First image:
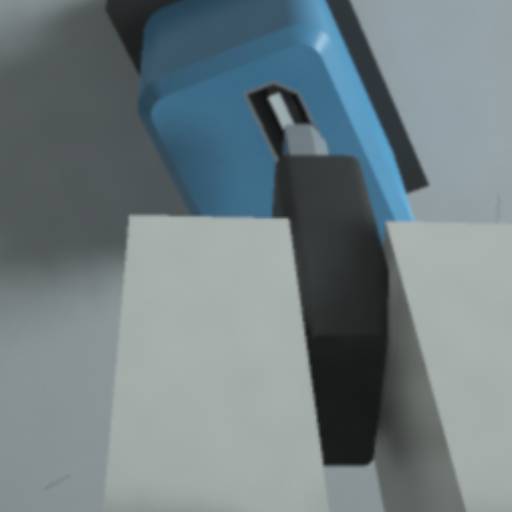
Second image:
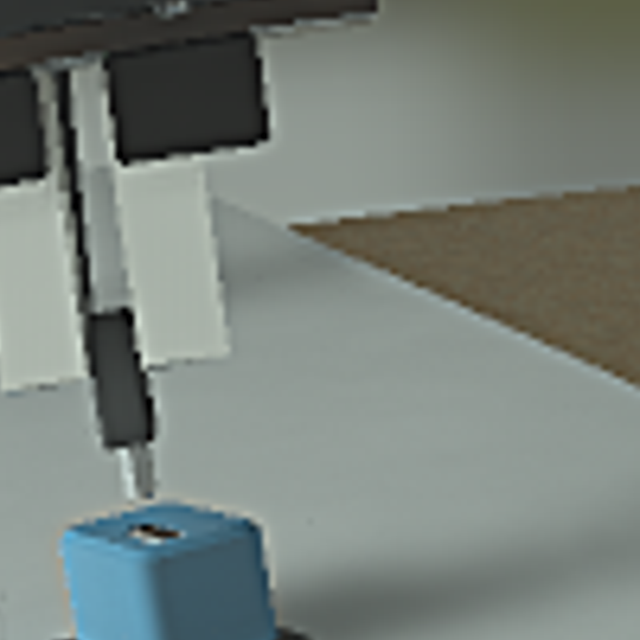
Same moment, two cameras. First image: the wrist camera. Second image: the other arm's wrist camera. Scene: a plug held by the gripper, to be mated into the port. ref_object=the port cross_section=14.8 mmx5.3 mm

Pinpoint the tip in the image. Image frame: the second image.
[141, 494]
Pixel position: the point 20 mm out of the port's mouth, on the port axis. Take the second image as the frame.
[130, 413]
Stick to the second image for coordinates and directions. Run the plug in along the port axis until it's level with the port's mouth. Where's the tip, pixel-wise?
[148, 532]
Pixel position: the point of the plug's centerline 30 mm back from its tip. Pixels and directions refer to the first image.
[341, 398]
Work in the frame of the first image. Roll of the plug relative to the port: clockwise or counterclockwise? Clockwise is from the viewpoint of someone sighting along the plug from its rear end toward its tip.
clockwise
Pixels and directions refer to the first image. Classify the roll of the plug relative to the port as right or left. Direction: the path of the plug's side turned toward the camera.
right
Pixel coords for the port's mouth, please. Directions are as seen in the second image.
[150, 533]
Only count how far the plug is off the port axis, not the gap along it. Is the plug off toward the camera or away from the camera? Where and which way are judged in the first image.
away from the camera
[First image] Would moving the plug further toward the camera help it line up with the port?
Yes
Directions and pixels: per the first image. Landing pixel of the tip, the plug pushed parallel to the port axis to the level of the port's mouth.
[296, 145]
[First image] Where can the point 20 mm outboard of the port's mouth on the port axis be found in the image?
[311, 248]
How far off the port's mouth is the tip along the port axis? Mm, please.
6.4 mm
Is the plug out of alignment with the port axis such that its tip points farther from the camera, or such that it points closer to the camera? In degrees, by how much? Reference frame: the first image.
closer, 3.2°
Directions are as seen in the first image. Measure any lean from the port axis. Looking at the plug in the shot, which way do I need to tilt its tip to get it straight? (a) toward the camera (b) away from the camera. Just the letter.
b
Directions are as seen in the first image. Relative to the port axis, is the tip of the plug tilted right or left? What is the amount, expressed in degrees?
left, 0.5°
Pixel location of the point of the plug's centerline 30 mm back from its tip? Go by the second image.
[109, 314]
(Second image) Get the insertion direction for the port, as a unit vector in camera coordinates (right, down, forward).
[0.11, 0.94, 0.32]
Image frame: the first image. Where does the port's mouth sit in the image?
[293, 138]
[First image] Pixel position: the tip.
[301, 177]
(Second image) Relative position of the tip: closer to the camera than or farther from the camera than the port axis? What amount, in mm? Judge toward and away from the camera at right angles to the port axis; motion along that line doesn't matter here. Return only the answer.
farther, 1.0 mm
